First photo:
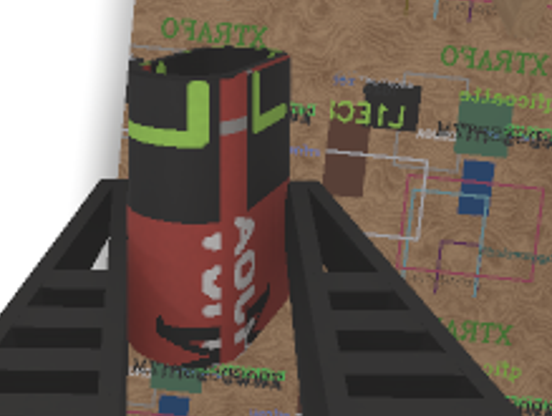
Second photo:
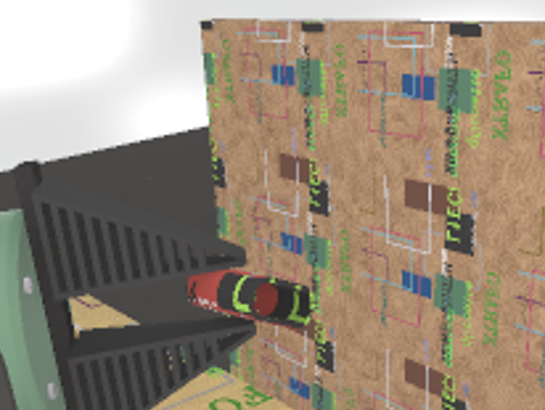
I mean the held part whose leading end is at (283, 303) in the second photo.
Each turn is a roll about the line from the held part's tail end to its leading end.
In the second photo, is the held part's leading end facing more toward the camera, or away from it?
toward
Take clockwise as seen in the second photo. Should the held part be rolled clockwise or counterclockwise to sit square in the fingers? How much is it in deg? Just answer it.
27° counterclockwise
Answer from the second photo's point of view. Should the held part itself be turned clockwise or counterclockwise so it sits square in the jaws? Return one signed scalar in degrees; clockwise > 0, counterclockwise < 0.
-27
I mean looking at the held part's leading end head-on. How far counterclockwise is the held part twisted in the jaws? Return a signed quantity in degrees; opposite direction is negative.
-27
